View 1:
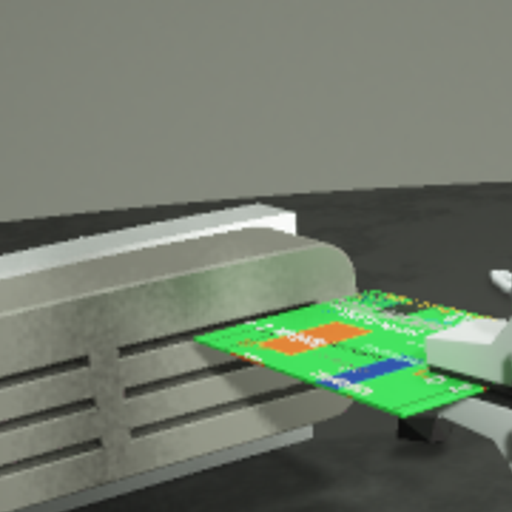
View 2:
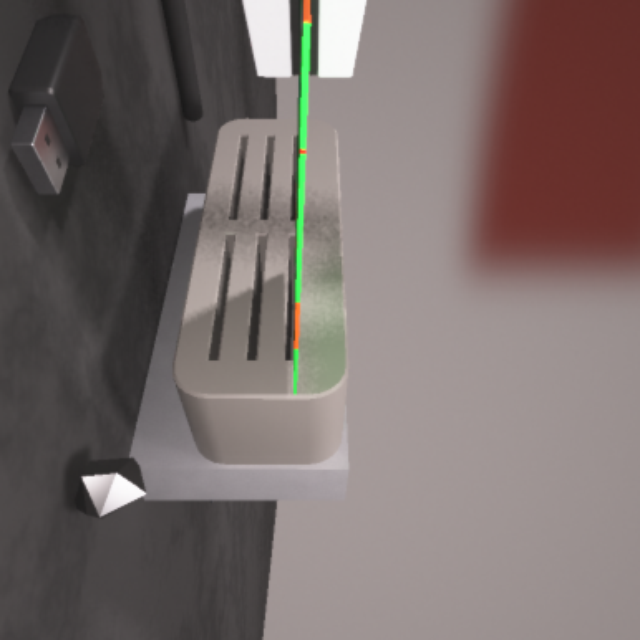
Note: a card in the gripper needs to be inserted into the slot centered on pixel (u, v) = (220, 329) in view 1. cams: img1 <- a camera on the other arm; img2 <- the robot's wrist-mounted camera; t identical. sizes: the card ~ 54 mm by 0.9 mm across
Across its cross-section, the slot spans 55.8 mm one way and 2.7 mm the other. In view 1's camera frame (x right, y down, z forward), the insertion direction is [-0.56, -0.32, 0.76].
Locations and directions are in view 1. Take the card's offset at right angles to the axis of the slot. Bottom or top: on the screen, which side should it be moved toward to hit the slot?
bottom
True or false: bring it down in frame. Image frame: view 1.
True
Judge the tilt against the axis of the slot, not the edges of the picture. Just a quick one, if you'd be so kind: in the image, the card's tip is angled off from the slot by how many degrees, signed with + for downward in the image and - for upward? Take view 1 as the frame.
+4°
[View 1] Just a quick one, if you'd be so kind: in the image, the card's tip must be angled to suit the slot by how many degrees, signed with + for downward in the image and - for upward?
-4°
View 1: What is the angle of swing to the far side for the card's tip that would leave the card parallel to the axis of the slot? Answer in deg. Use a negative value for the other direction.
2
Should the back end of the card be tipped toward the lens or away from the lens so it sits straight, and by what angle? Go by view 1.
Toward the lens, 2°
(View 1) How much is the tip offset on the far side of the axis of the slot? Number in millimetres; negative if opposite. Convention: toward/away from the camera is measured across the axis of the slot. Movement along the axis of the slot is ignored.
12.6
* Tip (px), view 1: (286, 314)
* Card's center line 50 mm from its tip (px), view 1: (403, 347)
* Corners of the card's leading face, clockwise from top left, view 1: (198, 336), (367, 291), (368, 294), (198, 340)
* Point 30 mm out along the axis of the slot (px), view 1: (274, 355)
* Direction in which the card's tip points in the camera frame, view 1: [-0.61, -0.26, 0.74]
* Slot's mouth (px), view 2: (291, 290)
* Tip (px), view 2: (295, 315)
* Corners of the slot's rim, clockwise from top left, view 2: (289, 234), (297, 234), (294, 359), (284, 359)
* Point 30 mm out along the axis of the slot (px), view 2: (288, 206)
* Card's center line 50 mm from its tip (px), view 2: (300, 154)
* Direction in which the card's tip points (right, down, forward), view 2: [-0.05, 0.52, 0.85]
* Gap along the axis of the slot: 5.7 mm
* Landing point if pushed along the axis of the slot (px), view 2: (295, 329)
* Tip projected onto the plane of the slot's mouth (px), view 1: (276, 309)
